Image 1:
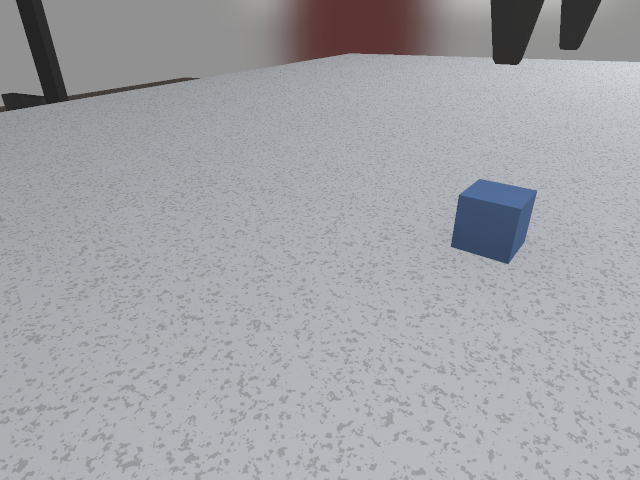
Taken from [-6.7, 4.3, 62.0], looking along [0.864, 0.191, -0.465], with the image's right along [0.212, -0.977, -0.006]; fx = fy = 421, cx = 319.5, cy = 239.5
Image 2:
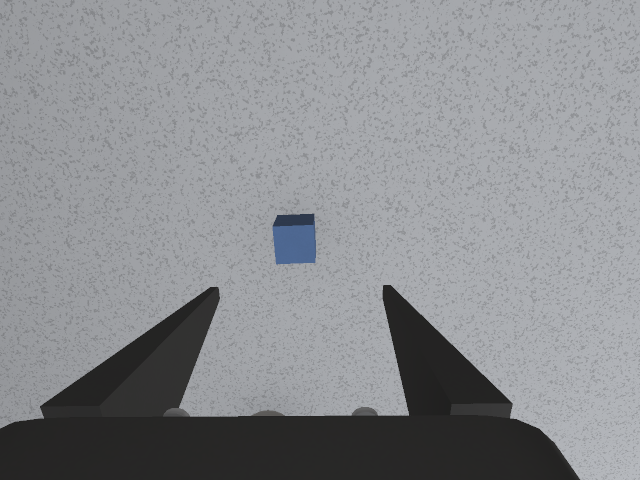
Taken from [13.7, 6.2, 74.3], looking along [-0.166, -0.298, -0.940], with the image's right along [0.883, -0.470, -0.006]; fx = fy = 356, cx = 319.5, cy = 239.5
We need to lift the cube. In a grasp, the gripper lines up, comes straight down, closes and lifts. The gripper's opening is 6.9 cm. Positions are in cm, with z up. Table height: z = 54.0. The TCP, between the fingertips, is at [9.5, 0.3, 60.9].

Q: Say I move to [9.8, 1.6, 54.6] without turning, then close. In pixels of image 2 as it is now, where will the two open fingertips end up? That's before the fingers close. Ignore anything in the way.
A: [240, 220] and [359, 219]

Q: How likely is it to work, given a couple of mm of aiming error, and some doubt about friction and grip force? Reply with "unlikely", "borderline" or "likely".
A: likely
